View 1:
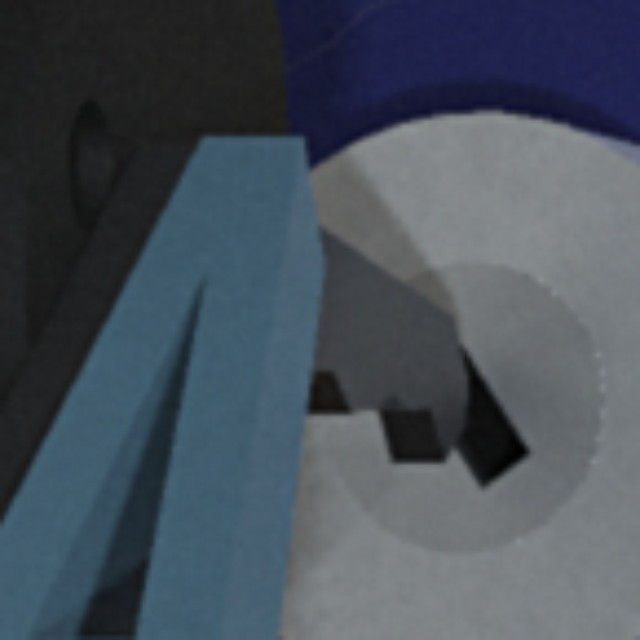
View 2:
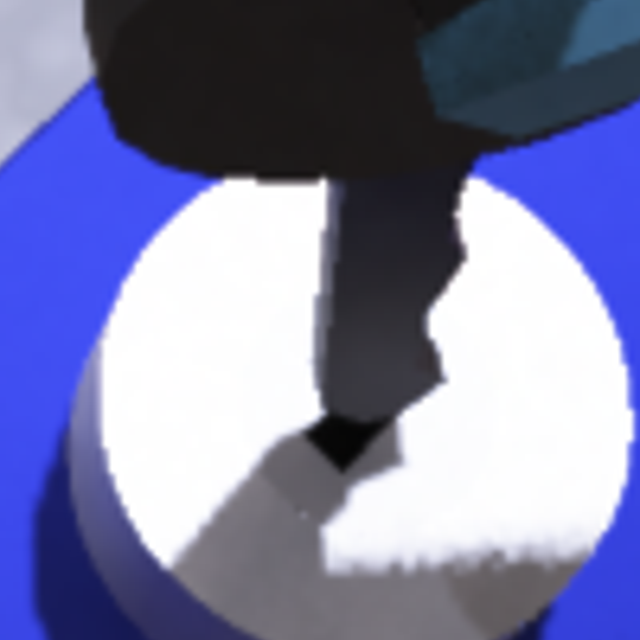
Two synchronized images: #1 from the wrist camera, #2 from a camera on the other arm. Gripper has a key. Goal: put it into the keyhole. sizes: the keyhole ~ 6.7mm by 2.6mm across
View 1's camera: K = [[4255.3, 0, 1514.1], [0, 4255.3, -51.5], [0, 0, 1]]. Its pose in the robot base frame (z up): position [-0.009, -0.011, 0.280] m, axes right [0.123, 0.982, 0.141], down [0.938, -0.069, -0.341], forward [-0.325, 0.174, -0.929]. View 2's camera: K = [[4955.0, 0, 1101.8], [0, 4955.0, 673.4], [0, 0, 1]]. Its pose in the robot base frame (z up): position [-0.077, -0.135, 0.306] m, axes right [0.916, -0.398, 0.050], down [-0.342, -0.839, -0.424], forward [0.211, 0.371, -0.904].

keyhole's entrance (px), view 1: (465, 406)
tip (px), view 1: (440, 402)
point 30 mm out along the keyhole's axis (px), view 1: (132, 374)
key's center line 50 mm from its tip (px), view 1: (38, 165)
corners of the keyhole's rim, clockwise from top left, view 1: (399, 360), (449, 323), (532, 453), (482, 490)
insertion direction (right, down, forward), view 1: [0.15, 0.14, 0.98]
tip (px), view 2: (378, 396)
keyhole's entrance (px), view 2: (369, 406)
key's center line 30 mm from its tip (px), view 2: (414, 125)
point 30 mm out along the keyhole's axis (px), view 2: (502, 229)
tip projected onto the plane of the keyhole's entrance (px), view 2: (368, 409)
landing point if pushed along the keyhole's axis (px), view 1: (462, 405)
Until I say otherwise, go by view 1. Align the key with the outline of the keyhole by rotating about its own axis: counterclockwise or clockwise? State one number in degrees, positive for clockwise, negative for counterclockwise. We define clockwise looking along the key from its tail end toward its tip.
-35
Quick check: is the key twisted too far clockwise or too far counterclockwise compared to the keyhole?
clockwise
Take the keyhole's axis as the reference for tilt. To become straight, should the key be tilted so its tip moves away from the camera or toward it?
It should be tilted so its tip moves toward the camera.
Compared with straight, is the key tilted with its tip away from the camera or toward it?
It's tilted with its tip away from the camera.
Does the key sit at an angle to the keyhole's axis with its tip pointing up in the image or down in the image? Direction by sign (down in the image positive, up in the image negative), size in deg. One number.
7
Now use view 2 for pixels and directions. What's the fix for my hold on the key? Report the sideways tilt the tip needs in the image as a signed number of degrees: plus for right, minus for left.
-8°
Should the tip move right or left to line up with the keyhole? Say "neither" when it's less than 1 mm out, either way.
neither
